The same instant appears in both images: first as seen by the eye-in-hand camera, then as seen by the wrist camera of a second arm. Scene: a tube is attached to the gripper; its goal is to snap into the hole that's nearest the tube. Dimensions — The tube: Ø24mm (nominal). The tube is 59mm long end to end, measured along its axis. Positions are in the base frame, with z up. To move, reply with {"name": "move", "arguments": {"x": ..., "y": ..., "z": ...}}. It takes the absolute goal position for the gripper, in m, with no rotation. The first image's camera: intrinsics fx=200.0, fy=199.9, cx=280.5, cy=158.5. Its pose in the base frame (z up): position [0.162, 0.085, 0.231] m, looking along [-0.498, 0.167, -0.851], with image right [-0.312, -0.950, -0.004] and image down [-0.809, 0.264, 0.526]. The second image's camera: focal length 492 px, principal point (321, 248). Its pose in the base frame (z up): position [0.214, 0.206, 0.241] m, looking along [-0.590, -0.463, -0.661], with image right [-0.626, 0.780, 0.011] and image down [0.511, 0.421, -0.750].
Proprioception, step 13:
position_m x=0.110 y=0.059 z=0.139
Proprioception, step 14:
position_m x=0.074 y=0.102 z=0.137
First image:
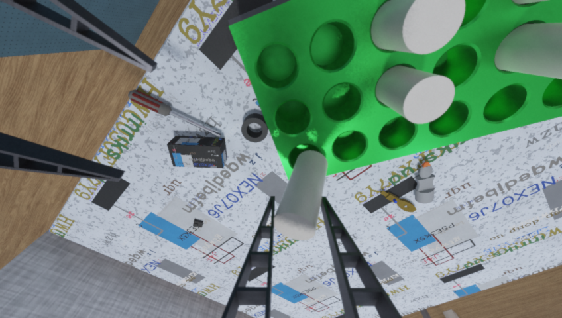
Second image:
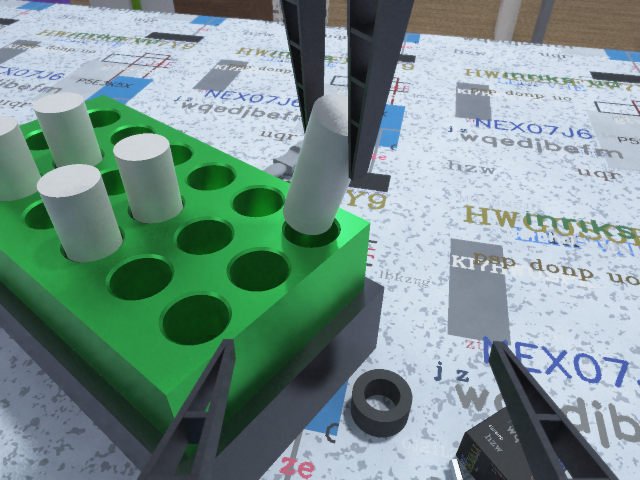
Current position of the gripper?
x=0.074 y=0.102 z=0.137
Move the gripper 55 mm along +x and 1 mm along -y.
{"name": "move", "arguments": {"x": 0.129, "y": 0.101, "z": 0.137}}
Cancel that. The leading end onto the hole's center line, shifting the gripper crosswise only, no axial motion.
{"name": "move", "arguments": {"x": 0.077, "y": 0.106, "z": 0.137}}
